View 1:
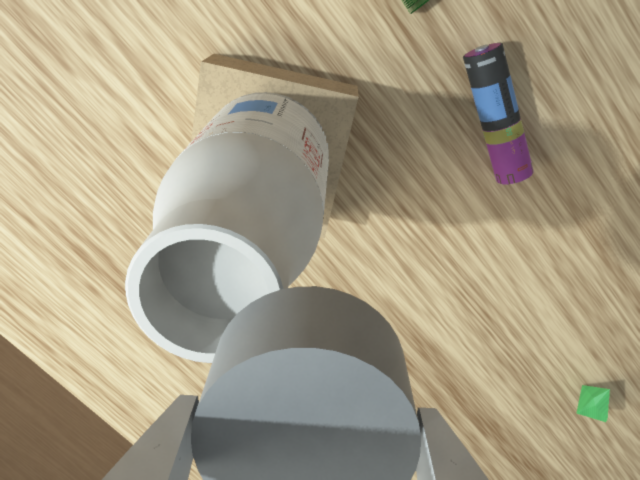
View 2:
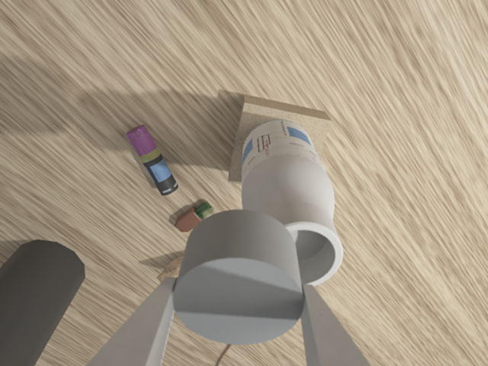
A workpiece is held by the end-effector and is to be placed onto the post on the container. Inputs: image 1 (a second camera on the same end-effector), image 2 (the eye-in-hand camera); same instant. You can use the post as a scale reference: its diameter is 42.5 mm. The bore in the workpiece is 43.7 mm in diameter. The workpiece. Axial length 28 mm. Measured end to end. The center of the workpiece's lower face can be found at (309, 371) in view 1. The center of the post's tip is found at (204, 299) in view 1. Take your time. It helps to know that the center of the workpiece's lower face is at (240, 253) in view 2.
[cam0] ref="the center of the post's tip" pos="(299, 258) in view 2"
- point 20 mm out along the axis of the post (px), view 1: (185, 342)
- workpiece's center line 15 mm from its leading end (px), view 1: (307, 408)
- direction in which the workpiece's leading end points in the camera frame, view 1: [0.02, -0.36, 0.93]
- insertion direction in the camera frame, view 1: [0.04, -0.42, 0.91]
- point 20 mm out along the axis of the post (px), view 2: (306, 289)
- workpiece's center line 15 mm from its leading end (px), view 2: (239, 279)
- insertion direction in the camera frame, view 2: [0.00, -0.48, 0.88]
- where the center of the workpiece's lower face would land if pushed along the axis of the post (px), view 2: (241, 236)
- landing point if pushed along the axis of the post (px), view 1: (312, 343)

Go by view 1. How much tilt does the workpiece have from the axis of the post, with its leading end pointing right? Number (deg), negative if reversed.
-1

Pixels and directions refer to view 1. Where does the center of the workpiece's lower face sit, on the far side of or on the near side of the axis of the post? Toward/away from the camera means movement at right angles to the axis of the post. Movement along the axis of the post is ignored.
far side

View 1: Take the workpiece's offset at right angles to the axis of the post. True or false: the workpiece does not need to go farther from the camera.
True

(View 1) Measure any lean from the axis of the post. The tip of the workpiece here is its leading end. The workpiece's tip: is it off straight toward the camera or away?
Away, by 4°.

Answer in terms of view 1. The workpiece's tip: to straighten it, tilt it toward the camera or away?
Toward, by 4°.

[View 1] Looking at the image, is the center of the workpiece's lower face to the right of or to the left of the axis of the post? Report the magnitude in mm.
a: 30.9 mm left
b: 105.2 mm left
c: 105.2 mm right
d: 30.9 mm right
d

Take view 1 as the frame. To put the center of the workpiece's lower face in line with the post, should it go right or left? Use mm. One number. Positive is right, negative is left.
-30.9
